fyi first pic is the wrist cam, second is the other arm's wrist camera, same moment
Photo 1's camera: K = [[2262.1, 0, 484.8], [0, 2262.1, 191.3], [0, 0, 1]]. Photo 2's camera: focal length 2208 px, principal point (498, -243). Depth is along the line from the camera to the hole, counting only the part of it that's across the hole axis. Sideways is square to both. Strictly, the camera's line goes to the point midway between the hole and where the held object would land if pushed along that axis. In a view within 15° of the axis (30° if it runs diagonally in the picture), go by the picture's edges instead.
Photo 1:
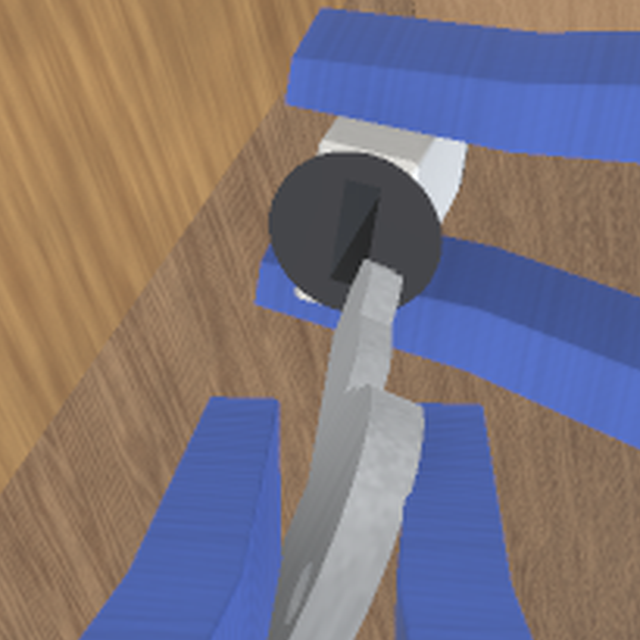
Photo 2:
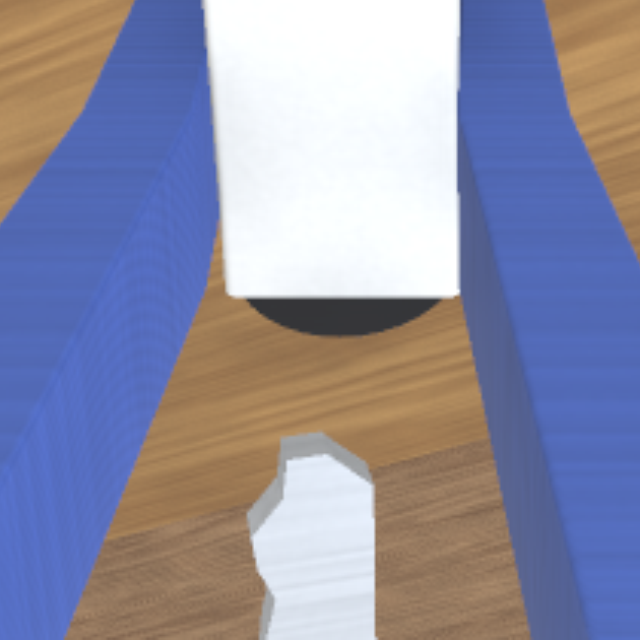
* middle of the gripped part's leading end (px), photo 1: (372, 278)
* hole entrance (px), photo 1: (354, 233)
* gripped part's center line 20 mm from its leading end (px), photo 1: (353, 409)
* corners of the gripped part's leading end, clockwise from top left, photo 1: (364, 258), (394, 270), (380, 298), (351, 286)
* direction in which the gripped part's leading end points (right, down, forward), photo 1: [0.02, -0.41, 0.91]
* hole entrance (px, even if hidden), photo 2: (347, 255)
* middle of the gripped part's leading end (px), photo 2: (303, 445)
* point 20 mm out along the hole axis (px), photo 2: (356, 477)
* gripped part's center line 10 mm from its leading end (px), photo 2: (307, 571)
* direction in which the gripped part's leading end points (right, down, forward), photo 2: [0.01, -0.94, -0.33]
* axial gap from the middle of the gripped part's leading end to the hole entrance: 1.3 cm
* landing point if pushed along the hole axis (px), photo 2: (295, 300)
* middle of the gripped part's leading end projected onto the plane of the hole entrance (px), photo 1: (409, 213)
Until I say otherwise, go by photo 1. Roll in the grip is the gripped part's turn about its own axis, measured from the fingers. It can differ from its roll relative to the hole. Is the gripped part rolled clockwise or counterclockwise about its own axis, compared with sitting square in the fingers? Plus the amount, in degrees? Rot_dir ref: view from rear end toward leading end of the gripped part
23° clockwise
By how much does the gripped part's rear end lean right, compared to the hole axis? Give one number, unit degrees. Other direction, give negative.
9
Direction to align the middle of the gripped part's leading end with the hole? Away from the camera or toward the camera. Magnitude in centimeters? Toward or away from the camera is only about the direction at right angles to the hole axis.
0.4 cm away
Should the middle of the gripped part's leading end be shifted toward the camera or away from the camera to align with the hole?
away
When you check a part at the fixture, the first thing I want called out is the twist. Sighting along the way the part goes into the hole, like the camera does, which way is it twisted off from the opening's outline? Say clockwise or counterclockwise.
clockwise
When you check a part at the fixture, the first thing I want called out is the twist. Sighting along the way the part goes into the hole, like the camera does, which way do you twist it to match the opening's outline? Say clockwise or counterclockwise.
counterclockwise
